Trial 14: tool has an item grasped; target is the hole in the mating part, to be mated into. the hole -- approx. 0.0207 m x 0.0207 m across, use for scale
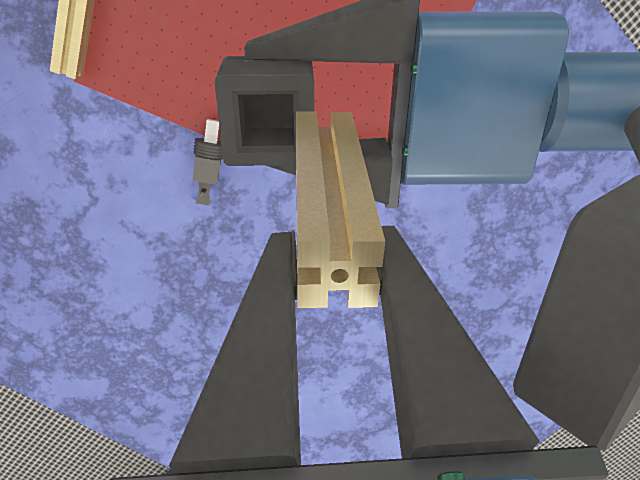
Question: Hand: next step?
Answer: Move the item 21.0 mm left and 2.0 mm to the near side. Then slide it straight in.
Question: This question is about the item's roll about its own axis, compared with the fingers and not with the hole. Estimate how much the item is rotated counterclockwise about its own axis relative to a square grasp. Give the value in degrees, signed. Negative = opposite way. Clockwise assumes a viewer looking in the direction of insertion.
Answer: -4
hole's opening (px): [266, 122]
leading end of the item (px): [323, 137]
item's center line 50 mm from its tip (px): [331, 207]
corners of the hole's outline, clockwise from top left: [237, 96], [293, 95], [294, 147], [241, 148]
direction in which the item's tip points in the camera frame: [-0.04, -0.56, 0.82]
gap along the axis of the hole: 9.7 mm
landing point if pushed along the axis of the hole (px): [321, 127]
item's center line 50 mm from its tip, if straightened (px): [331, 207]
